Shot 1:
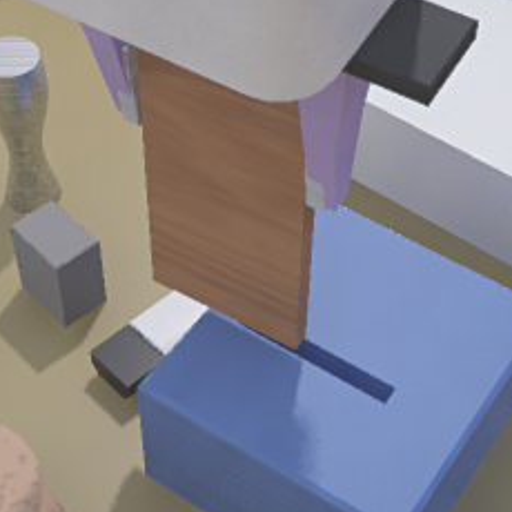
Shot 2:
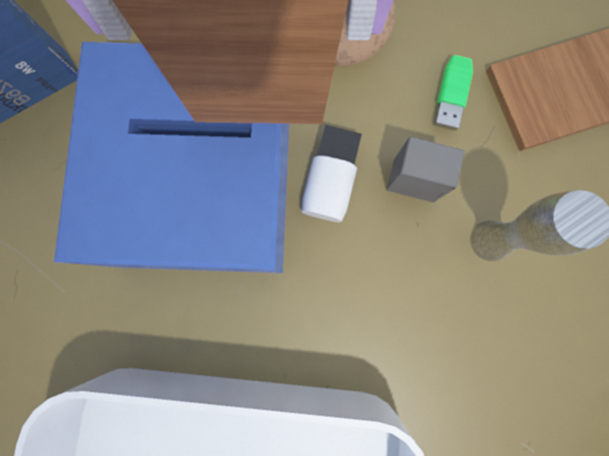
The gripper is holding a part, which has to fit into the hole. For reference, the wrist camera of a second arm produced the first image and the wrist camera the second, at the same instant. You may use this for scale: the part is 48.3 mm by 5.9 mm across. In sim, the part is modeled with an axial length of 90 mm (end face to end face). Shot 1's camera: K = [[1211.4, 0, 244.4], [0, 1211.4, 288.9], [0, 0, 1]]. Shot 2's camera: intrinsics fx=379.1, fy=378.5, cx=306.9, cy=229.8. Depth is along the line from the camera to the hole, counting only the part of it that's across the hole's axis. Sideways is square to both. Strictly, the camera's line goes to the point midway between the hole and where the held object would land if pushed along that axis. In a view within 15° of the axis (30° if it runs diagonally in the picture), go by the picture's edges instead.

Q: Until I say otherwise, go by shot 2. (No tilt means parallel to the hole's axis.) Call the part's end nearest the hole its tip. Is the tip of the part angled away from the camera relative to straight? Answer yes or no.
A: yes
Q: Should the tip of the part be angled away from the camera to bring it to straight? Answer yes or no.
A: no
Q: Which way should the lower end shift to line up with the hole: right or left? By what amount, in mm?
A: 26.1 mm left
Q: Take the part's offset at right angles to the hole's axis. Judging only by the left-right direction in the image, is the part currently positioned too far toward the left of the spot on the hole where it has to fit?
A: No
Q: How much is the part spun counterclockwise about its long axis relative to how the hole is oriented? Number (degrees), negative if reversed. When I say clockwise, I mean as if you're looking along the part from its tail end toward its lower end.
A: 1.9
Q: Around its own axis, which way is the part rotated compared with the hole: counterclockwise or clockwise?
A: Counterclockwise
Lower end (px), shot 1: (228, 308)
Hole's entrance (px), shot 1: (316, 355)
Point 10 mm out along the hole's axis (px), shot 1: (318, 334)
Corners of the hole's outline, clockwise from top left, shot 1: (251, 309), (396, 388), (385, 404), (238, 323)
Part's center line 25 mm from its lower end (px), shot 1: (227, 247)
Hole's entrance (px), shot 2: (190, 128)
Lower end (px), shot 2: (259, 115)
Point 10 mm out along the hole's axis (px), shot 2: (181, 117)
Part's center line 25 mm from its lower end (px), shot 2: (252, 85)
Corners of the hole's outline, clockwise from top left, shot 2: (129, 118), (252, 122), (251, 137), (127, 133)
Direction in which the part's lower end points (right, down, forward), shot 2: [-0.04, 0.09, 1.00]
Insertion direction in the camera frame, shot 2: [0.00, 0.14, 0.99]
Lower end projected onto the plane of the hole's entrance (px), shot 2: (260, 121)
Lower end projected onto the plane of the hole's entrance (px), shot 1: (227, 319)
